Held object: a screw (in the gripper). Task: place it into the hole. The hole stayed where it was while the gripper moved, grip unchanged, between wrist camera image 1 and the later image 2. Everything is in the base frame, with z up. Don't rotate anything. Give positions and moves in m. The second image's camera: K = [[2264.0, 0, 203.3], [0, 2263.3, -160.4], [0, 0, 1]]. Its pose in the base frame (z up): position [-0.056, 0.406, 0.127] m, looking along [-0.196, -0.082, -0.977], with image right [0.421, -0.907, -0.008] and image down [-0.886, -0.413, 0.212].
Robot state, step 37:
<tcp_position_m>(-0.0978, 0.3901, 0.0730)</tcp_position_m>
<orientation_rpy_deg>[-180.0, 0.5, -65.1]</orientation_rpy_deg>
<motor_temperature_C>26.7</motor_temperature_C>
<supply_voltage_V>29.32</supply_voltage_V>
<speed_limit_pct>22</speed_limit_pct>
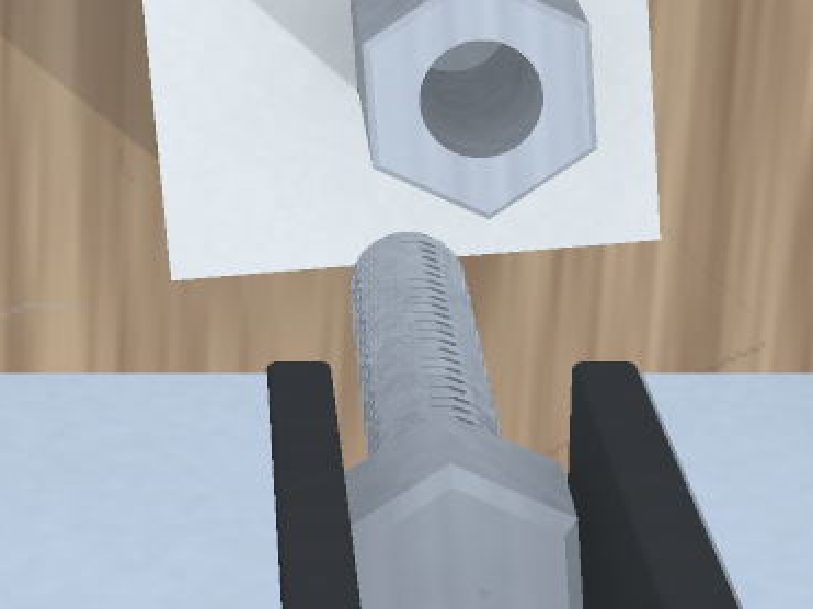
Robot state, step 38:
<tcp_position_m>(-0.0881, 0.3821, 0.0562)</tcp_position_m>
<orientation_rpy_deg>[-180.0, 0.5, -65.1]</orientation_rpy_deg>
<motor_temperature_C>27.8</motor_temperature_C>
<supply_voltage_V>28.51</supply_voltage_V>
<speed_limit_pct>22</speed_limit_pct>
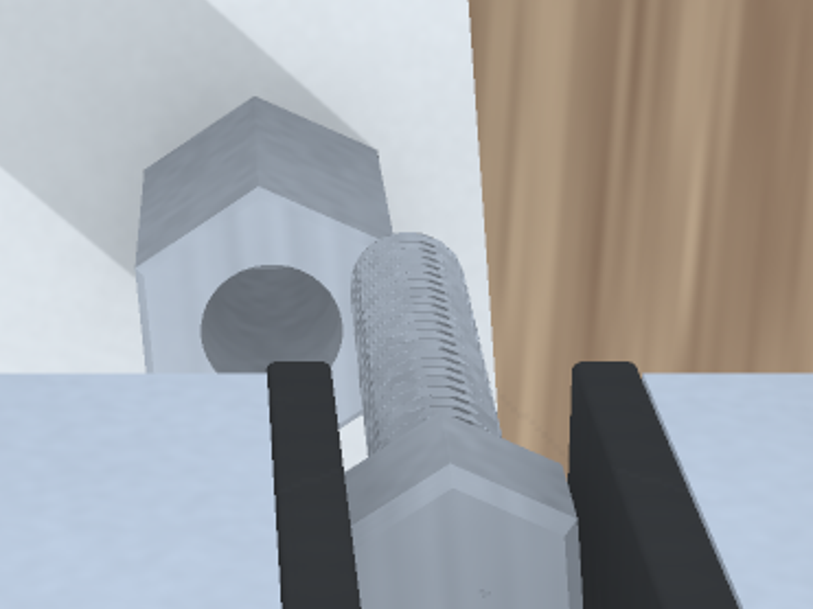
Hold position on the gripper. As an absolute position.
(-0.0881, 0.3821, 0.0562)

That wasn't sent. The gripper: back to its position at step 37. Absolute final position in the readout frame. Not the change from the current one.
(-0.0978, 0.3901, 0.0730)
